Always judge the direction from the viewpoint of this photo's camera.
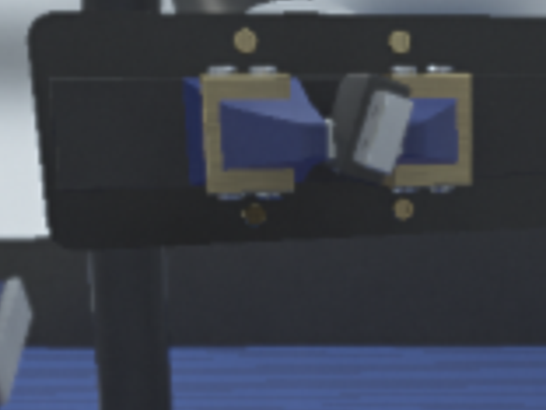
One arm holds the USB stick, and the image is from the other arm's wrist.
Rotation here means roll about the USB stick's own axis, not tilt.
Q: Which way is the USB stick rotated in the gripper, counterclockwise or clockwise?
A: Clockwise
